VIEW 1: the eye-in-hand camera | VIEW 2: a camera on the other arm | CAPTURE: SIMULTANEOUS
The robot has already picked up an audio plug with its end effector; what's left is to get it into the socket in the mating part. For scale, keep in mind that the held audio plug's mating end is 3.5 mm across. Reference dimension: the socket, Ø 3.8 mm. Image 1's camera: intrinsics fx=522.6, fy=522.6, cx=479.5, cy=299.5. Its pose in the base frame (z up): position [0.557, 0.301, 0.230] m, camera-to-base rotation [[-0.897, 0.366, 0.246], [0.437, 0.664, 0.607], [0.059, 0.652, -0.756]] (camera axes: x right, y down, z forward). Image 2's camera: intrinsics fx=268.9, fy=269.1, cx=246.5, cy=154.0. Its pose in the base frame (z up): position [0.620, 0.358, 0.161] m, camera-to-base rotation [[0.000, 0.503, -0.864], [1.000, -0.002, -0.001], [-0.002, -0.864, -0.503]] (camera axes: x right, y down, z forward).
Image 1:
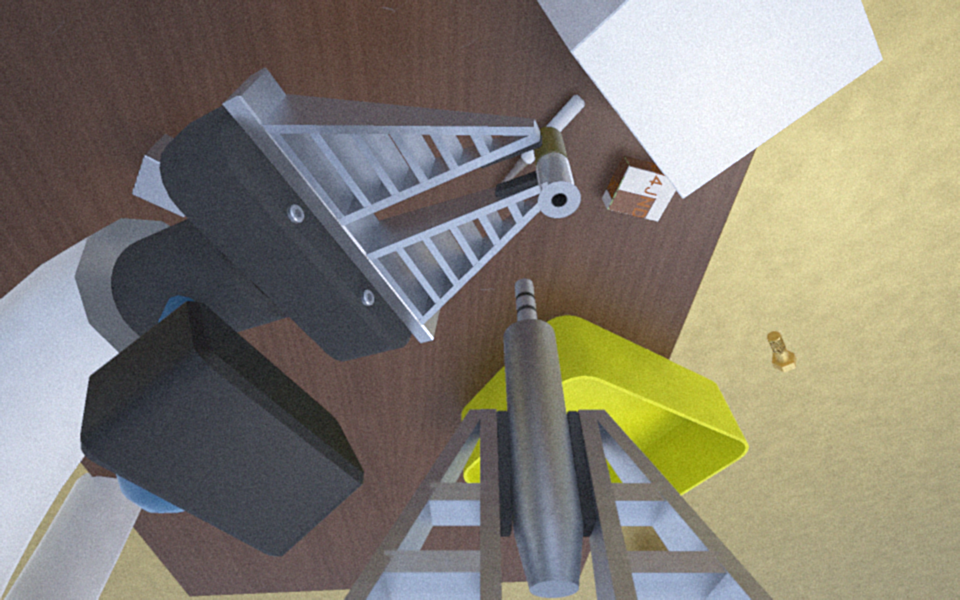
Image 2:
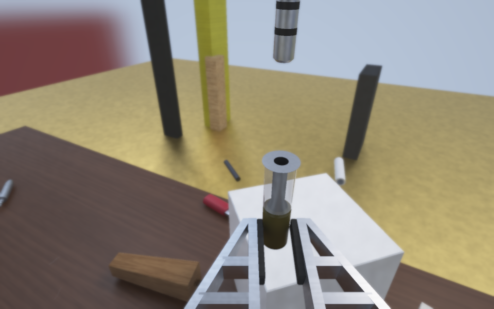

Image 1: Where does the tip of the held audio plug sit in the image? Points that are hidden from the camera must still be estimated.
[523, 283]

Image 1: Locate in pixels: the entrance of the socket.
[559, 200]

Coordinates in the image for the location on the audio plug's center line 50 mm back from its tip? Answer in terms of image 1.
[550, 551]

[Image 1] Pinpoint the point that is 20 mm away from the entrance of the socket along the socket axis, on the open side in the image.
[570, 253]

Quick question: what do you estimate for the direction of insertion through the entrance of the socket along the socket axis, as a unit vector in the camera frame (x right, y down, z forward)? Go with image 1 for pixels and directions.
[0.00, -0.68, 0.74]

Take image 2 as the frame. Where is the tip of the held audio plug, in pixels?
[283, 61]

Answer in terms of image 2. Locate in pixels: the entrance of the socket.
[281, 161]

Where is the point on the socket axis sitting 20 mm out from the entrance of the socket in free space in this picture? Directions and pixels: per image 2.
[288, 83]

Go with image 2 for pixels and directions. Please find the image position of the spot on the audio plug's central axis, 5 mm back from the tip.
[285, 28]

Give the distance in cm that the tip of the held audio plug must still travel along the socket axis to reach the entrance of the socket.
2.72 cm

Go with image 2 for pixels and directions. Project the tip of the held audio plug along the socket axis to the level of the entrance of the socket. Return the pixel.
[274, 185]

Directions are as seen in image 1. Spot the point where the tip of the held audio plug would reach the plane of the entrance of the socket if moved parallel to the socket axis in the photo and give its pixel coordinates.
[516, 206]

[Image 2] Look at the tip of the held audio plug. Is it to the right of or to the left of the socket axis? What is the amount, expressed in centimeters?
left, 0.12 cm

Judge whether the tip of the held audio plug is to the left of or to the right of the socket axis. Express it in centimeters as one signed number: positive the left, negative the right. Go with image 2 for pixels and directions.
+0.12

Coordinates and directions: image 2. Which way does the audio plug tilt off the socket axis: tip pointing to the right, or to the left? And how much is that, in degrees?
0°

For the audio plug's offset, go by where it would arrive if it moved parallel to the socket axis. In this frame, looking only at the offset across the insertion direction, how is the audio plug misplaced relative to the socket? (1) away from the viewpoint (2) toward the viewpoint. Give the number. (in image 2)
2

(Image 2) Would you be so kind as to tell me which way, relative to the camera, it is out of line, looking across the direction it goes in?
Toward the camera

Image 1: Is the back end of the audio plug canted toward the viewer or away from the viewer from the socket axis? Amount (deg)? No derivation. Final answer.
0°
